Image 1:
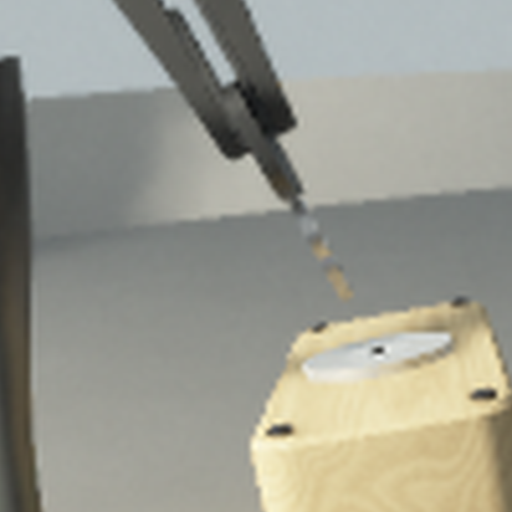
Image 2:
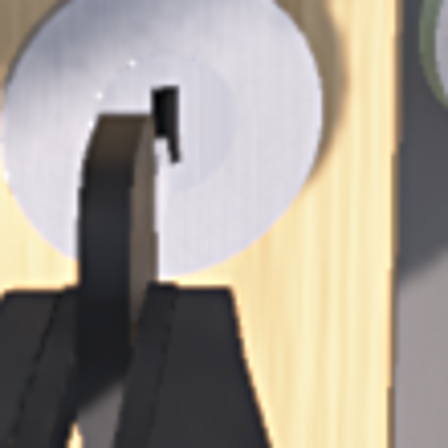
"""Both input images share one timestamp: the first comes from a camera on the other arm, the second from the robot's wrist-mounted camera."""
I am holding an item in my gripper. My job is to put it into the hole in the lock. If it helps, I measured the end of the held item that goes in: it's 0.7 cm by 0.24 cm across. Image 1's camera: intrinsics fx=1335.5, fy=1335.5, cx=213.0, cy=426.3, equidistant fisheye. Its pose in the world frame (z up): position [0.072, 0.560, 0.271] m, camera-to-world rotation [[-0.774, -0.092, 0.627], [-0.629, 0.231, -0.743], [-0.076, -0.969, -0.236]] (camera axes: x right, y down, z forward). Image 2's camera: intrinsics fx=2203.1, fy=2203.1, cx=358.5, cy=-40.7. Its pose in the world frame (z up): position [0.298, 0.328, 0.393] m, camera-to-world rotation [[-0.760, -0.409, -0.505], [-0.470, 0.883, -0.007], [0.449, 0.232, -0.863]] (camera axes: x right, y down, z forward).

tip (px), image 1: [348, 298]
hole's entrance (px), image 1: [377, 350]
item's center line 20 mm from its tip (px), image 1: [298, 206]
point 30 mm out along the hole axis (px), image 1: [347, 196]
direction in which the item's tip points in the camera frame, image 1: [0.48, 0.88, 0.07]
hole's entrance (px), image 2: [165, 125]
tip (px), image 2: [154, 171]
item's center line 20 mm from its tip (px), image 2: [136, 245]
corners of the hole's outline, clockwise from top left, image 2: [150, 87], [179, 84], [180, 163], [151, 166]
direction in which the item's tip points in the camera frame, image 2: [-0.03, -0.18, 0.98]
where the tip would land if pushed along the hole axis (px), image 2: [124, 130]
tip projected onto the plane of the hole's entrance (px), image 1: [359, 353]

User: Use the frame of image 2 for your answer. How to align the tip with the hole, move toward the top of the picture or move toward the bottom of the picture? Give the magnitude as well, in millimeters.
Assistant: 0.0 mm

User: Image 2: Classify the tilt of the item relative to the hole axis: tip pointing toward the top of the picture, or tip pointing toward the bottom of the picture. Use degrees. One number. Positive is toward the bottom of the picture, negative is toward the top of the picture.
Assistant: 5

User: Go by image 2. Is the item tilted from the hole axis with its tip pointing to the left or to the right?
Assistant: right

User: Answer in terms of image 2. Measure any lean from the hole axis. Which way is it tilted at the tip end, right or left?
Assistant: right

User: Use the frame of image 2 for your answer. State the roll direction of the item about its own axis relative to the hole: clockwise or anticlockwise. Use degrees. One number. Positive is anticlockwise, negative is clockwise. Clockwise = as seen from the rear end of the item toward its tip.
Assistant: 0
